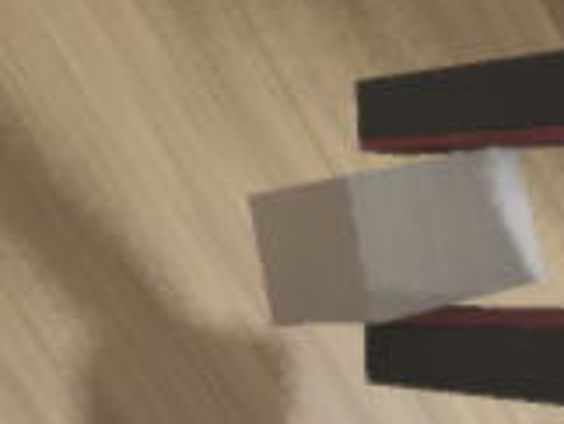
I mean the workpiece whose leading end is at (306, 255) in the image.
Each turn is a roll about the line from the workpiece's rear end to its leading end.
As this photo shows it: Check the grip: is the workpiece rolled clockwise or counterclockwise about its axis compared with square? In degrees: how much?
4° counterclockwise
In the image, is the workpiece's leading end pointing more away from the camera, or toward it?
toward
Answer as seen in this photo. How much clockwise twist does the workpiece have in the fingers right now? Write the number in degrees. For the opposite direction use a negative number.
-4
